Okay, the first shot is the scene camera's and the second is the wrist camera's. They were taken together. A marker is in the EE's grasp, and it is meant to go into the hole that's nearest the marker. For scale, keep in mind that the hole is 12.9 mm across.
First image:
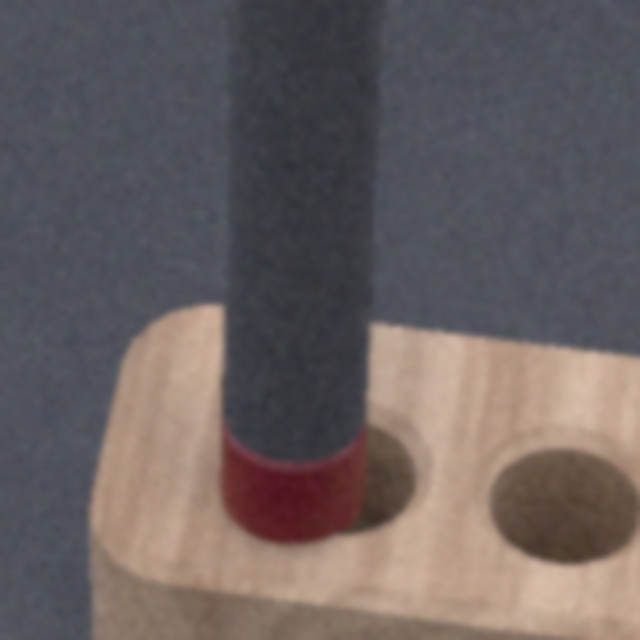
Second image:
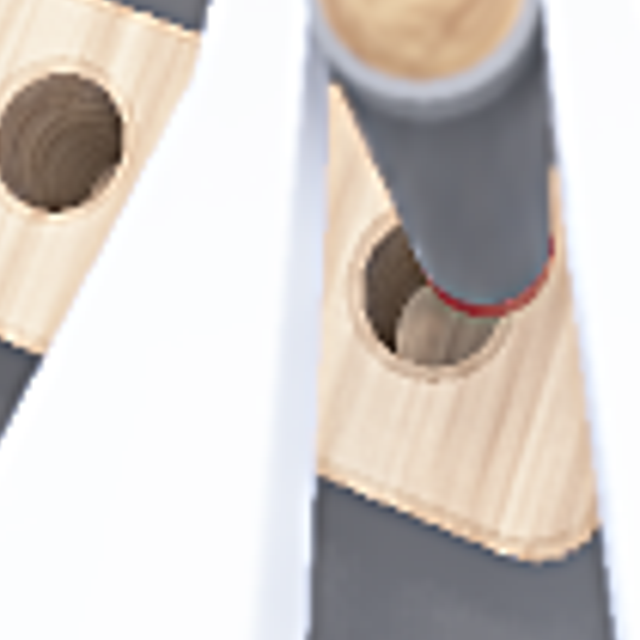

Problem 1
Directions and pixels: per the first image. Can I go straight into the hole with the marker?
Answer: No. Move the marker 4.0 mm right and 4.5 mm farther from the camera. Then guide it straight in.
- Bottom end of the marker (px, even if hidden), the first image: [291, 498]
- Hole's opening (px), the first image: [341, 465]
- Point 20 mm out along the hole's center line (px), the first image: [348, 302]
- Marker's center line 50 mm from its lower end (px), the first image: [305, 69]
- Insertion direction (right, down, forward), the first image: [0.02, 0.72, 0.69]
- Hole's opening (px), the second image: [431, 288]
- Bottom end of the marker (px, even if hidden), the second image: [486, 247]
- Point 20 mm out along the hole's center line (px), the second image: [417, 257]
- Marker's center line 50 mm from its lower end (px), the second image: [461, 143]
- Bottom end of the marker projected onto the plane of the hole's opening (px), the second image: [486, 248]
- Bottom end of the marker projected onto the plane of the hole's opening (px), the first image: [291, 504]

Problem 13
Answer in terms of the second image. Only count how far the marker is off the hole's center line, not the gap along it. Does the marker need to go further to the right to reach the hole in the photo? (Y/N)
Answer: N

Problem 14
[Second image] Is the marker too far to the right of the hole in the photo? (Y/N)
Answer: Y
